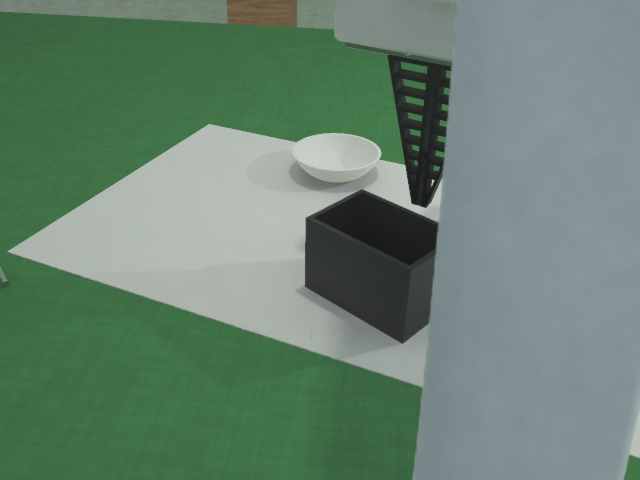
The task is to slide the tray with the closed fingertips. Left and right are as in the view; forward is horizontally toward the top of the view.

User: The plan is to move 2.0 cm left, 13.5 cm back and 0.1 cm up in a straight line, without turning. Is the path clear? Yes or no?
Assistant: No
